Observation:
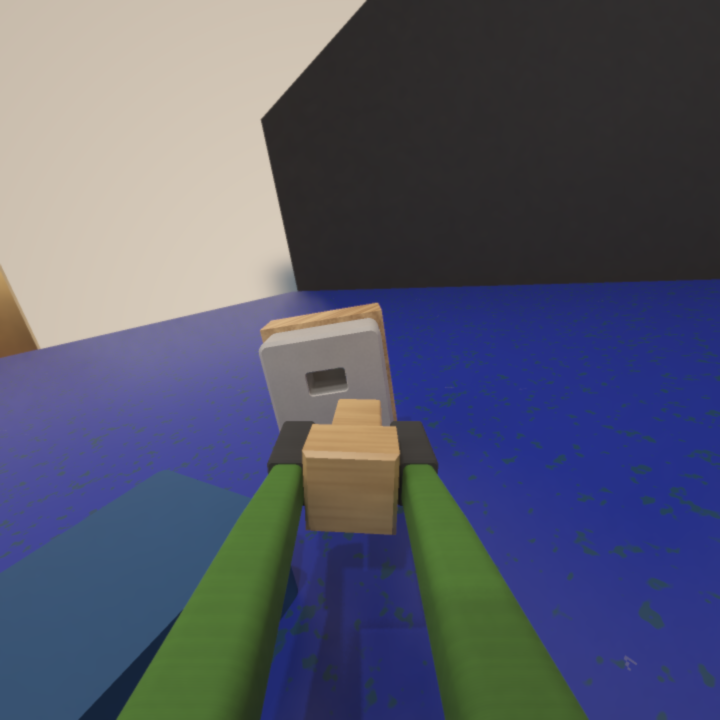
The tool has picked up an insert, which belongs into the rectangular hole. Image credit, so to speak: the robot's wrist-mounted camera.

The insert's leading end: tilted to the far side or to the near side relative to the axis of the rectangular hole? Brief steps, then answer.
If it were straight, the insert would be seen about 27° from end-on
It's seen about 24° from end-on
Its tail end leans 27 - 24 = 3° to the near side, so its leading end points to the far side
Final answer: Far side
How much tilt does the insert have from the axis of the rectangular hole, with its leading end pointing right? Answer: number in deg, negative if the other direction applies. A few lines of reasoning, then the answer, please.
Leading end at [359, 410]
30 mm back along its center line: [354, 459]
If it were straight, that would be at [361, 464]
The difference has a component of 8.0 px left
At about 3.96 px/mm, that's 8.0 / 3.96 = 2.0 mm
Its tail end leans asin(2.0 / 30) = 4° that way, so its leading end points right
Final answer: +4
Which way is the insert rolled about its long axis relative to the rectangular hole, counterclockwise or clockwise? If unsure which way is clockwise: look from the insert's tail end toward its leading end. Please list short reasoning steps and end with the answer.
Across its leading end, its midline runs from [341, 409] to [377, 410]
Matched to the rectangular hole, that would run from [341, 412] to [377, 407]
So it's rolled about 10° clockwise
Final answer: Clockwise
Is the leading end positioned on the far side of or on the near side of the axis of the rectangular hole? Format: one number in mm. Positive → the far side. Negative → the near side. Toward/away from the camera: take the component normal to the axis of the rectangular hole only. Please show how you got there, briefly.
Leading end at [359, 410], rectangular hole at [326, 382]
Gap along the axis ≈ 15.0 mm
Pushed straight in, it lands at [358, 392]
Its miss has a component of 7.9 px to the far side
Scale that way ≈ 2.43 px/mm
Offset = 7.9 / 2.43 = 3.3 mm
Final answer: +3.3
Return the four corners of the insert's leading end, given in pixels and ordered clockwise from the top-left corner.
[341, 400], [377, 401], [377, 419], [341, 418]
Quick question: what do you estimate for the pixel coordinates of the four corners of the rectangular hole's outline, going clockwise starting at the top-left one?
[305, 373], [344, 367], [348, 390], [310, 396]
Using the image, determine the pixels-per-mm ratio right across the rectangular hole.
2.6
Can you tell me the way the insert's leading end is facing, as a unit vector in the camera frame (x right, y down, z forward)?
[0.06, -0.26, 0.96]
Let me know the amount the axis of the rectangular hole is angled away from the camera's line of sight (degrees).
22
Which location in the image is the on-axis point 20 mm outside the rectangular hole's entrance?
[322, 405]
